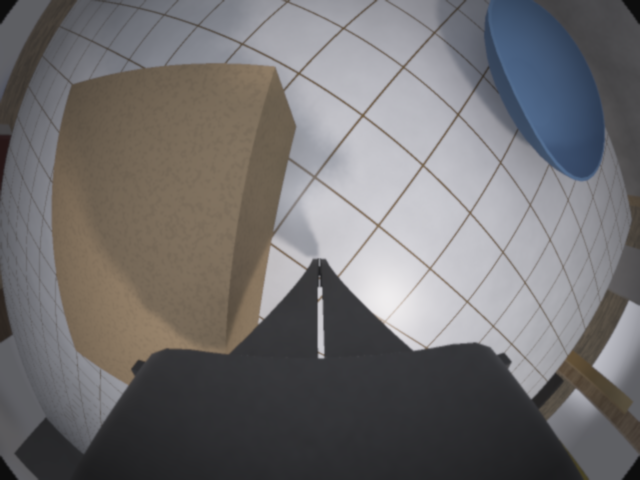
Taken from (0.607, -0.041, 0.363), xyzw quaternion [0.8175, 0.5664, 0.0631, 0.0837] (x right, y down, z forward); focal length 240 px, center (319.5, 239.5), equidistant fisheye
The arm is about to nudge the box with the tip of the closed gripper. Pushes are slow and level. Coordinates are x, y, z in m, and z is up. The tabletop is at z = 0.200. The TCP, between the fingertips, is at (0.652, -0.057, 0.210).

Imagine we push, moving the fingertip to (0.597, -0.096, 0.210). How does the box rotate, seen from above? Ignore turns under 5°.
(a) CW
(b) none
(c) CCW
c
